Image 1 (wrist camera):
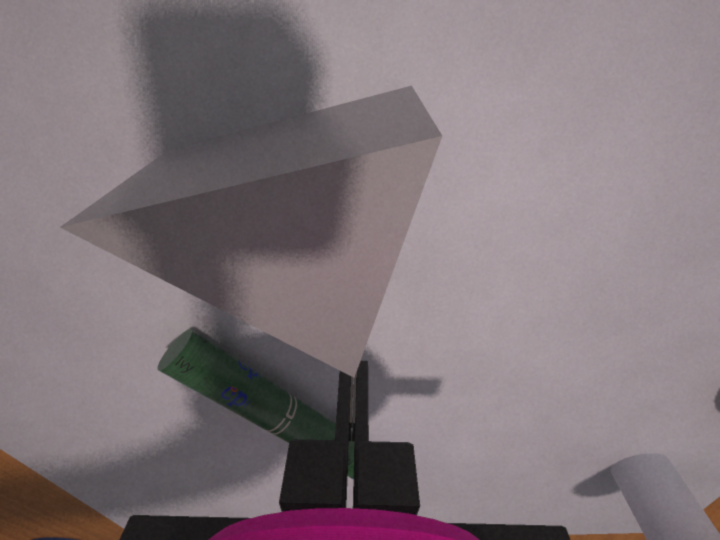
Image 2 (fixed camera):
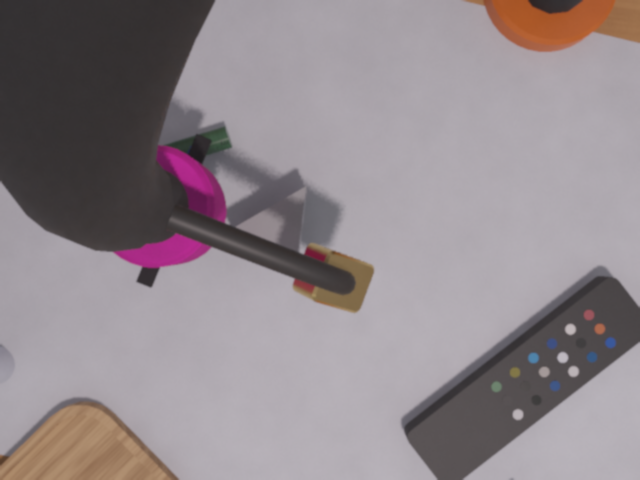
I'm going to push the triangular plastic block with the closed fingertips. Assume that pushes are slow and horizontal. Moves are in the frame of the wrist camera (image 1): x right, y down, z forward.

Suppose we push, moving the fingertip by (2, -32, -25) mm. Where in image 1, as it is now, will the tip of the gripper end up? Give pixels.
(361, 276)

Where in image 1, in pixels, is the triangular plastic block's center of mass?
(302, 216)

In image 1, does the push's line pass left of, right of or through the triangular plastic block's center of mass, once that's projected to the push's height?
Right of it

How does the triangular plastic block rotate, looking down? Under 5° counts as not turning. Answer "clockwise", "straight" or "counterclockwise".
counterclockwise

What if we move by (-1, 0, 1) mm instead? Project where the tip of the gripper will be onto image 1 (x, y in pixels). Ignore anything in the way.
(349, 368)

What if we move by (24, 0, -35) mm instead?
(449, 411)
